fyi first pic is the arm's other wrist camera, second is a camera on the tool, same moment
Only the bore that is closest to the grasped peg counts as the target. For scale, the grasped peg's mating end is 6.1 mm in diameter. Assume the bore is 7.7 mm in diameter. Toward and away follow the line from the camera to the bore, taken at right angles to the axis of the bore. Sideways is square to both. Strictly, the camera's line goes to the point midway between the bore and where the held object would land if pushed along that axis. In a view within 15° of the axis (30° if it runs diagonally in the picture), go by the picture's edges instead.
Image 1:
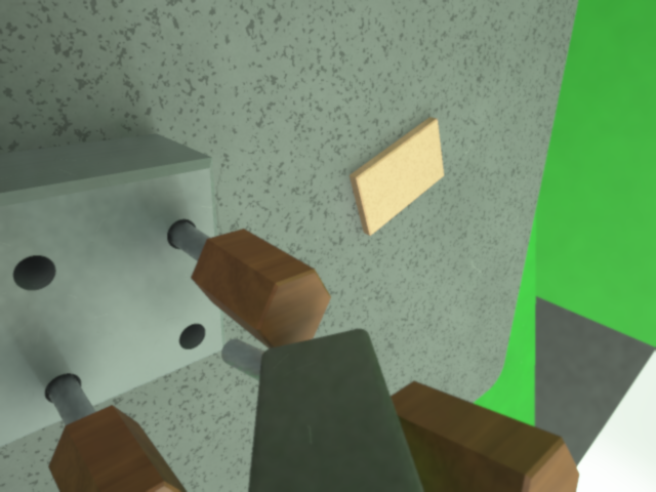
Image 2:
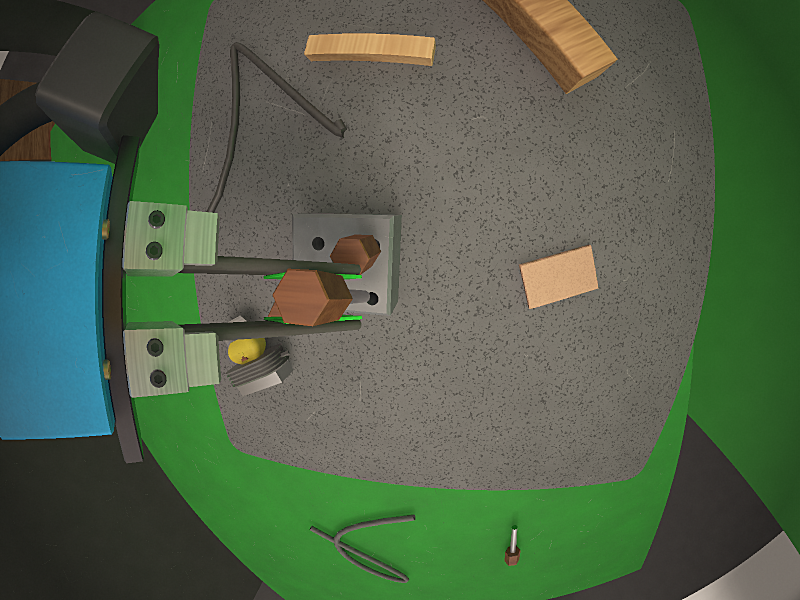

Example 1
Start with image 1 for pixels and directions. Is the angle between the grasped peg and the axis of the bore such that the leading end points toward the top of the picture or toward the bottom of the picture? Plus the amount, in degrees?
Down, 8°
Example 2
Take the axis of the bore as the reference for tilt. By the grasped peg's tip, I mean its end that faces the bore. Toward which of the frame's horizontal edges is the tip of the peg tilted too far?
Toward the bottom edge
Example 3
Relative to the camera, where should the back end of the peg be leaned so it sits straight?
Away from the camera
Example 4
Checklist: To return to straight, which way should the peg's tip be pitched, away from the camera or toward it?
The tip should be pitched 12° toward the camera.
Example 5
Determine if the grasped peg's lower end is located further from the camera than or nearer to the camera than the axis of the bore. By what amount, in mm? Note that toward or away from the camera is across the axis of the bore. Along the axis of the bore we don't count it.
Nearer, 5.4 mm
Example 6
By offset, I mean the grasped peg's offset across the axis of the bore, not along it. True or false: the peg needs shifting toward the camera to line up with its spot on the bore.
False
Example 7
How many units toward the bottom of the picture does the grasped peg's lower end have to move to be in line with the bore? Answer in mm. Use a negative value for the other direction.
3.9
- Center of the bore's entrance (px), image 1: (192, 336)
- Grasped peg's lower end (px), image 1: (233, 351)
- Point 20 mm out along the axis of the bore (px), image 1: (232, 374)
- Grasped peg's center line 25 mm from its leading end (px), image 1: (297, 383)
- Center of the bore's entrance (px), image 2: (371, 298)
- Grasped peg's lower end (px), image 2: (363, 296)
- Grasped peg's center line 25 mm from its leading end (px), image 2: (350, 296)
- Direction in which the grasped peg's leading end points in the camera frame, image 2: [0.14, 0.00, 0.99]
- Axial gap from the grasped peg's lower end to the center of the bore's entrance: 20.2 mm
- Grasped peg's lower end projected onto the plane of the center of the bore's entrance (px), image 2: (372, 287)
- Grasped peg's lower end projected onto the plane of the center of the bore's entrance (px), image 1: (191, 314)
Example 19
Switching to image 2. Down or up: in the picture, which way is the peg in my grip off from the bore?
up
